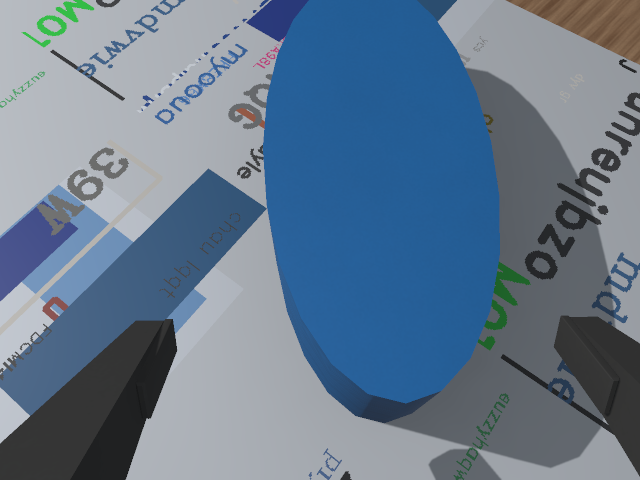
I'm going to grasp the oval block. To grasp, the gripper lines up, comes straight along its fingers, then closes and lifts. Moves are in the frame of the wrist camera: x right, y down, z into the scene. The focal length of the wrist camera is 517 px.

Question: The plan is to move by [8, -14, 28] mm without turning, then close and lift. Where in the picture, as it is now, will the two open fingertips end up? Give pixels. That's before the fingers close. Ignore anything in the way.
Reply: [241, 255] and [536, 253]

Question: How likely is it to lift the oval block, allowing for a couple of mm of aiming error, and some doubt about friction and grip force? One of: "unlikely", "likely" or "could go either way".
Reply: could go either way

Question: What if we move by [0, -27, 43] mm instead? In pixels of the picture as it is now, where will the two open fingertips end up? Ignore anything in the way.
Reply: [219, 204] and [484, 202]

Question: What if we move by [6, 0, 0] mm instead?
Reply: [206, 334] and [586, 330]
